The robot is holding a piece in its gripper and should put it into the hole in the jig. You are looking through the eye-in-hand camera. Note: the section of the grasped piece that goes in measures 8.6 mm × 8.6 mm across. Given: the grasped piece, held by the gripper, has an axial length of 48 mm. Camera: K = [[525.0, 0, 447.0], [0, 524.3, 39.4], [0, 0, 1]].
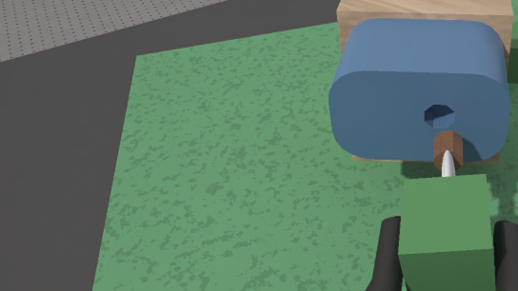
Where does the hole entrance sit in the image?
(439,116)
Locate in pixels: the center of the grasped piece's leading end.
(448,140)
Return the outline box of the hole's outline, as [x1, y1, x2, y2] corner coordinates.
[424, 104, 454, 128]
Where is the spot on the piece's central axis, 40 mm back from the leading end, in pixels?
(449,255)
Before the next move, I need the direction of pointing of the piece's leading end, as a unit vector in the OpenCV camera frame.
[-0.01, -0.56, 0.83]
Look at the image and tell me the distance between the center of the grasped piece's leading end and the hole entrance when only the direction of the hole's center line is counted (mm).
5.0 mm
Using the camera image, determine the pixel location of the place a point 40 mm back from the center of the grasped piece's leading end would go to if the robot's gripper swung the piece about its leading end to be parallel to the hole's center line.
(445,252)
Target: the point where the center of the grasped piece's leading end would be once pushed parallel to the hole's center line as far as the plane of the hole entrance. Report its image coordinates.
(448,129)
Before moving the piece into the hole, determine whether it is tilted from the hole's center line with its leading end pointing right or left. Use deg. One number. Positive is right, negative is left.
-2
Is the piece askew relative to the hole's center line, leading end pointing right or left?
Left
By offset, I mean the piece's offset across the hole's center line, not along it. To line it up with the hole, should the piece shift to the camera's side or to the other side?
the camera's side
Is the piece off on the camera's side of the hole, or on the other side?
the other side
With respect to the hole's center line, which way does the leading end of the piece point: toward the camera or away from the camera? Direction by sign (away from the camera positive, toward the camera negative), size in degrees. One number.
-1
